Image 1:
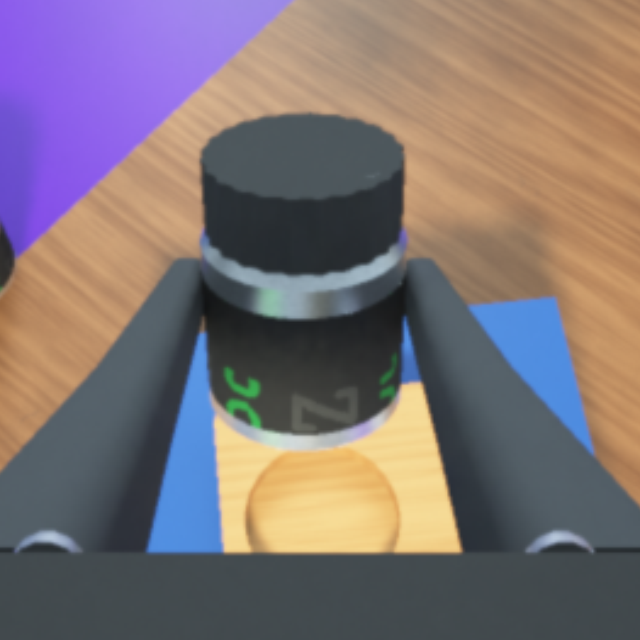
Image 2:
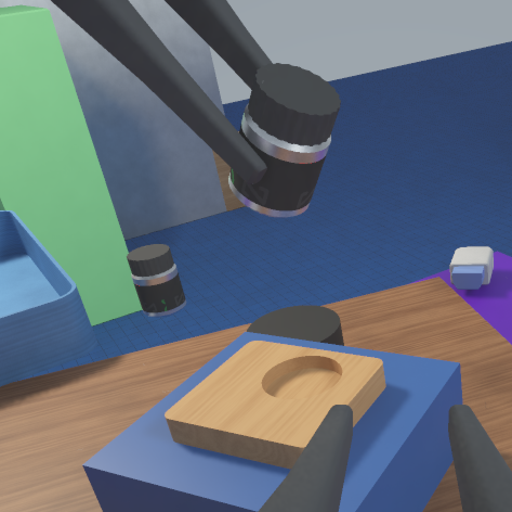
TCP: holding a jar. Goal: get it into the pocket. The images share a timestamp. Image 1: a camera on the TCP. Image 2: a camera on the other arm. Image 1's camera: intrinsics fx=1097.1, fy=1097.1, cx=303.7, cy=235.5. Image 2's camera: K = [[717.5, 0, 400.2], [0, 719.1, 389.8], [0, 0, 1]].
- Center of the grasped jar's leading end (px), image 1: [305, 396]
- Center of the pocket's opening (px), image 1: [322, 517]
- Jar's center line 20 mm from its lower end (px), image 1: [304, 294]
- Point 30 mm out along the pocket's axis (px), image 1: [324, 478]
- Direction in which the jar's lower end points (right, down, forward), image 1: [0.01, 0.87, 0.49]
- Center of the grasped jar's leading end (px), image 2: [268, 193]
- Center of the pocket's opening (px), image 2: [302, 376]
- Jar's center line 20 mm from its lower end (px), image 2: [281, 149]
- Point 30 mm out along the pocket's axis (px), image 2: [289, 315]
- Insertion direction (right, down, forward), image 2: [0.10, 0.83, 0.54]
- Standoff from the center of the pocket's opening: 8.0 cm
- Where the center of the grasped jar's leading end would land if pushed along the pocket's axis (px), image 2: [305, 371]
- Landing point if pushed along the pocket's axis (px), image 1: [304, 524]

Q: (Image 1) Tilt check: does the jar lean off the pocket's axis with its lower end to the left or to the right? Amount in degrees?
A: 0.5 degrees right

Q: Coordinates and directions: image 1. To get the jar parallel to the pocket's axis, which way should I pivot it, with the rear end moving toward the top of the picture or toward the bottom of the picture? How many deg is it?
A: 31.3 degrees down

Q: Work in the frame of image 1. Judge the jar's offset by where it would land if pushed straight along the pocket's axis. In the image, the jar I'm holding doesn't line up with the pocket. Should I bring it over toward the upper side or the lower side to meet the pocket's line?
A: upper

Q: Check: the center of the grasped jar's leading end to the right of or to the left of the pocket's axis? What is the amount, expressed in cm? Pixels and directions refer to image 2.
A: 0.2 cm right
